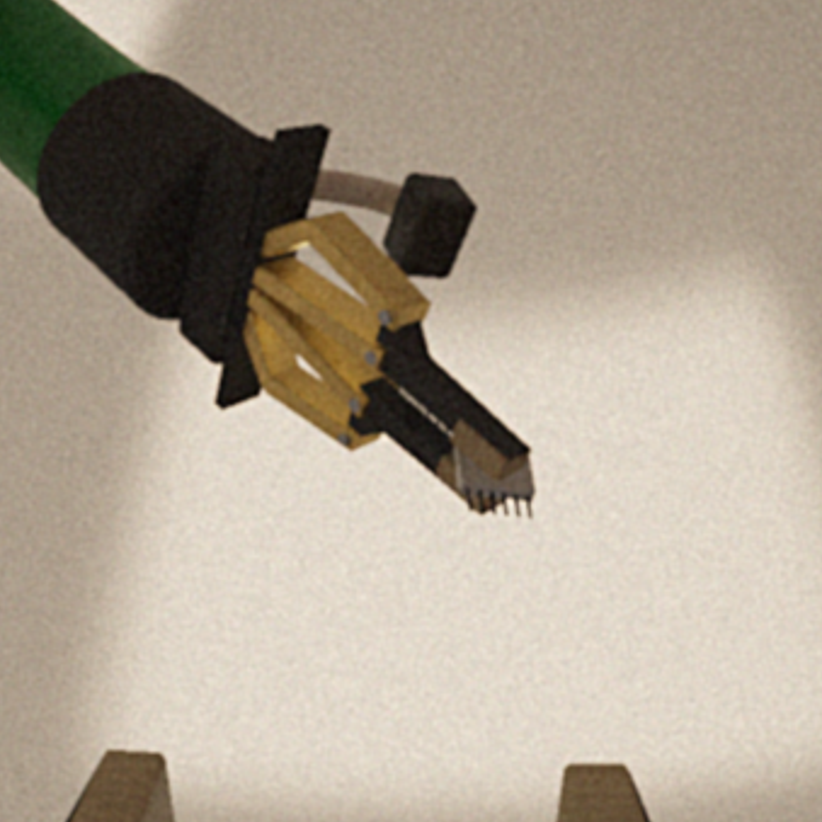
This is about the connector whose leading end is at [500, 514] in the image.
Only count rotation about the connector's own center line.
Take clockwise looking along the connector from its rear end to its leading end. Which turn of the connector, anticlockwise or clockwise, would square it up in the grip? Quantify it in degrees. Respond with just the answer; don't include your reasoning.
5.6° anticlockwise
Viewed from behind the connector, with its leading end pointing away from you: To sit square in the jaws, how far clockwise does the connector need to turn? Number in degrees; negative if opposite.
-5.6
